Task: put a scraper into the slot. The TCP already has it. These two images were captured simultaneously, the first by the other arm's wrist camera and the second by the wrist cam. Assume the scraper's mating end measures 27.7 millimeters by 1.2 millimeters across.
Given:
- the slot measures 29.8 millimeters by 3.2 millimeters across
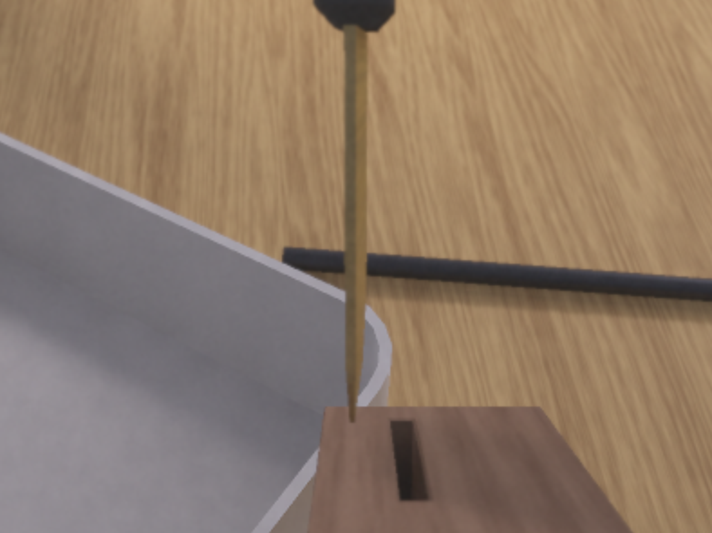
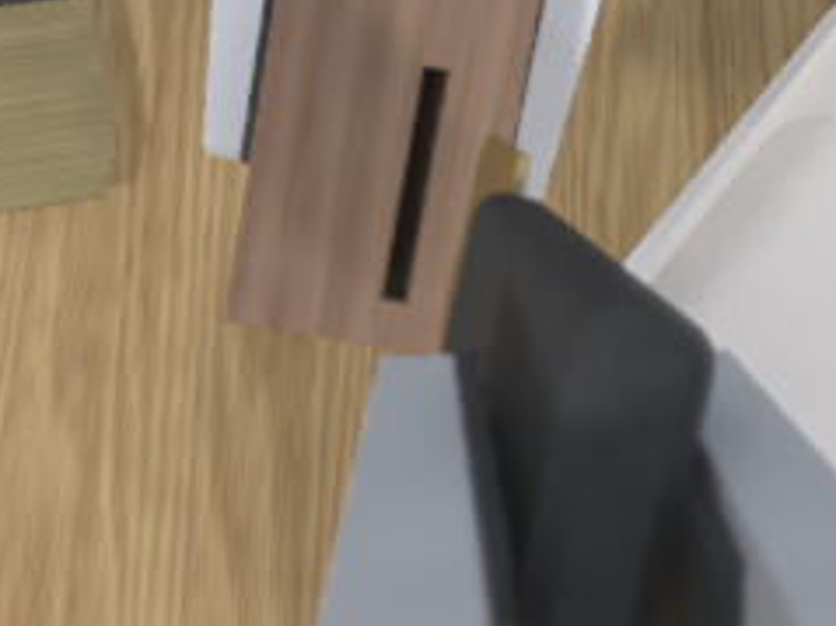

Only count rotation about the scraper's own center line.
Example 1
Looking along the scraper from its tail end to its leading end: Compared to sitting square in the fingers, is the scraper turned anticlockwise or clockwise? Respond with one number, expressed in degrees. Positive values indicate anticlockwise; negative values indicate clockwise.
-14

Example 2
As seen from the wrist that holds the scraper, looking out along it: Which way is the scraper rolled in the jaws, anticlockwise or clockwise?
Clockwise

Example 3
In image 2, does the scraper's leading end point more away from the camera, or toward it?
Away

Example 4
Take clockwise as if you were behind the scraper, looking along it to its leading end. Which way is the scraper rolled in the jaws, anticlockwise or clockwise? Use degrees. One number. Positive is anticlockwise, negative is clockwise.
-14
